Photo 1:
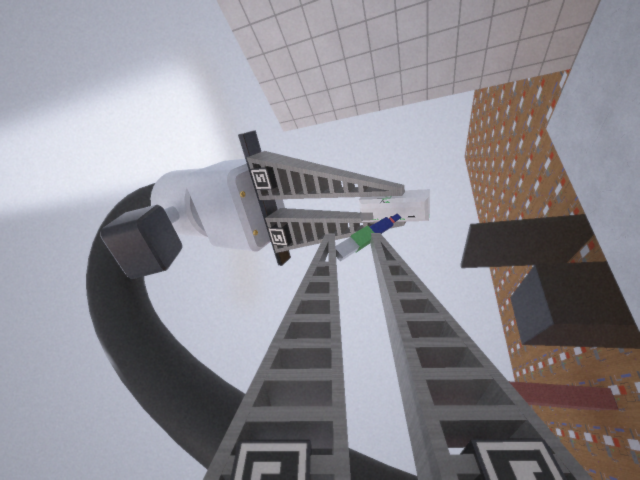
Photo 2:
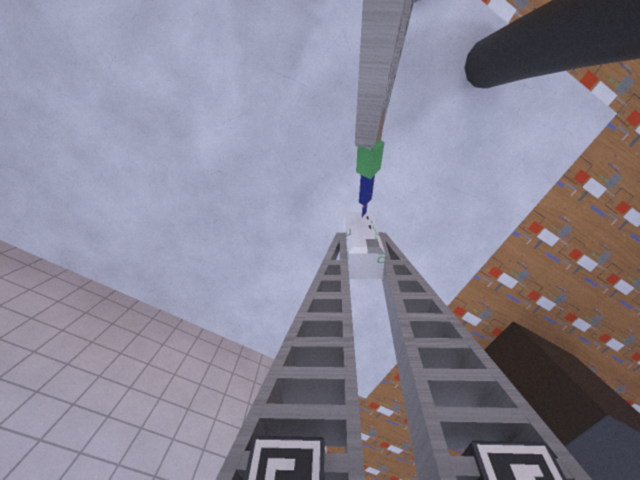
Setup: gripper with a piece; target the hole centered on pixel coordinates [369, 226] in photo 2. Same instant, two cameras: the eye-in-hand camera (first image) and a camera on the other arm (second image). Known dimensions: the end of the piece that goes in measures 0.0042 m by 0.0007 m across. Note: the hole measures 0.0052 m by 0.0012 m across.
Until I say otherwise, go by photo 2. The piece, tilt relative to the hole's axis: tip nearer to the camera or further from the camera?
further
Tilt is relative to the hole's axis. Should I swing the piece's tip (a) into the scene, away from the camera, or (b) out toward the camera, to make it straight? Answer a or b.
b
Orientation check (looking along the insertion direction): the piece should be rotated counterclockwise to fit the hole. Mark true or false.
True
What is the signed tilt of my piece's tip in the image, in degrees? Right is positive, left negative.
-2.1°
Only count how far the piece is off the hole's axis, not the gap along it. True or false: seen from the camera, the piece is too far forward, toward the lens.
False
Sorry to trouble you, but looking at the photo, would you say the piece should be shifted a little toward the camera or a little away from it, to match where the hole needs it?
toward
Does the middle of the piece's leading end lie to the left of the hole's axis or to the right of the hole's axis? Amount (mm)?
left, 3.5 mm
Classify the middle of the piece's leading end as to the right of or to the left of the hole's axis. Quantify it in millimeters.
left, 3.5 mm
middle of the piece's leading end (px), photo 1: (399, 215)
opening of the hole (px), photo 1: (393, 216)
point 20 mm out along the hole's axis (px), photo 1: (387, 231)
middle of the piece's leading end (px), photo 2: (363, 215)
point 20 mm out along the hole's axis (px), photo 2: (372, 188)
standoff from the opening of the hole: 4.4 mm
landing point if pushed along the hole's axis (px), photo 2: (363, 223)
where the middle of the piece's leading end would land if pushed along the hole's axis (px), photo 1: (400, 212)
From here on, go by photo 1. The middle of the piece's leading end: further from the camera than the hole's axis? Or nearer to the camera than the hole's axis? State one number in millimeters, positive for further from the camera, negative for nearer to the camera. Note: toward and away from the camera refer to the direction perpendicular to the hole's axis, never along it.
-4.4
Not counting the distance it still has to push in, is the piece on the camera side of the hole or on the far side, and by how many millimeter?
On the camera side, 4.4 mm.
